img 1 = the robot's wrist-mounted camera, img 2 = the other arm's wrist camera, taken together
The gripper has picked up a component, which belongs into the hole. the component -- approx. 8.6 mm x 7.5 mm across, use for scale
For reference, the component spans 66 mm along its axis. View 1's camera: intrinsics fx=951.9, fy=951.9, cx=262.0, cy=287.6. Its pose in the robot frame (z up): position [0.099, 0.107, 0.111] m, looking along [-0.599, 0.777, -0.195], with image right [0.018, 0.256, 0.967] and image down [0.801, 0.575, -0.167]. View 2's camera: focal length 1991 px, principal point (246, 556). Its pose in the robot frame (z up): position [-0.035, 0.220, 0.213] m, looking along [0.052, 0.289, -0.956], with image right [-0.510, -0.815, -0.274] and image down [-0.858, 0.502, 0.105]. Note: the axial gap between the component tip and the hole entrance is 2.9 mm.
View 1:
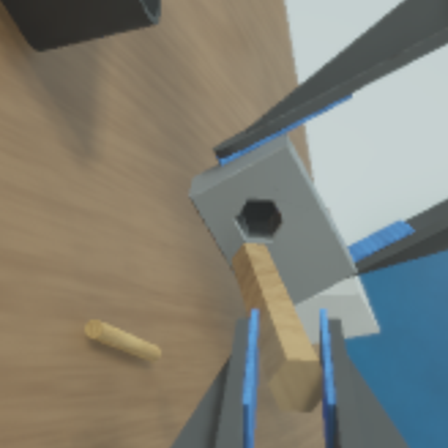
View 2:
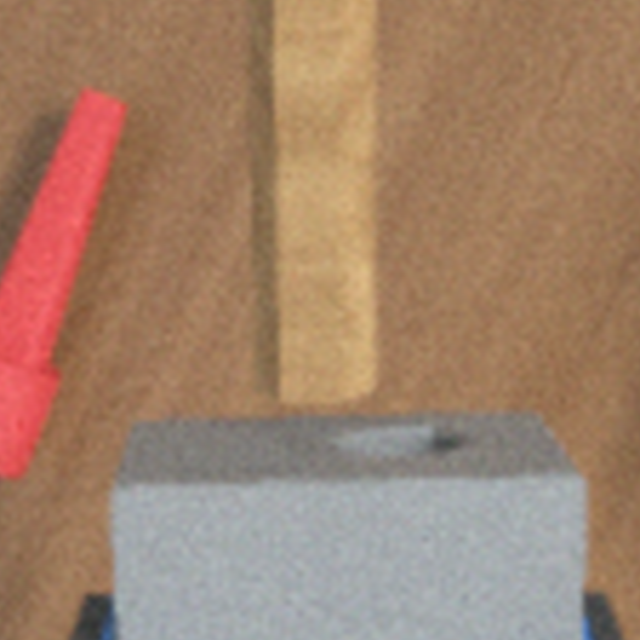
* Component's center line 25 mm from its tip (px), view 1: (265, 297)
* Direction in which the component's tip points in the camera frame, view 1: [-0.11, -0.28, 0.95]
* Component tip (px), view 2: (313, 388)
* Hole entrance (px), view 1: (259, 220)
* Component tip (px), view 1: (252, 261)
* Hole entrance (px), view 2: (402, 440)
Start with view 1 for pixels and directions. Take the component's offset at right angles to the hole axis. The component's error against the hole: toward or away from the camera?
Away
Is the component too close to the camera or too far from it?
Too far
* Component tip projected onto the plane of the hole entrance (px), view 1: (252, 257)
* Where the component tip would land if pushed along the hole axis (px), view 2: (314, 428)
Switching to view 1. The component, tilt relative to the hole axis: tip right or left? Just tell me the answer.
Left
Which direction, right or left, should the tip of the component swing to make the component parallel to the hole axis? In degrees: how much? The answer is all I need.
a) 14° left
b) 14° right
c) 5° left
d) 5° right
d
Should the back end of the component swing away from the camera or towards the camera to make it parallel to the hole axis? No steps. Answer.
Away
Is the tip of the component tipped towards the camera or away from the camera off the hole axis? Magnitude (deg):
2° away
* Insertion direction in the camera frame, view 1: [-0.03, -0.33, 0.94]
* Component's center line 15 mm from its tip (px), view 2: (311, 179)
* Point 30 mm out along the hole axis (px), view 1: (263, 265)
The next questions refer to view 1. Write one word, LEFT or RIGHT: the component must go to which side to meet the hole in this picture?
RIGHT
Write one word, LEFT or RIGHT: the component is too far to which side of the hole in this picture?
LEFT
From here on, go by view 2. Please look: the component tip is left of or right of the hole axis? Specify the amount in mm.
6 mm left
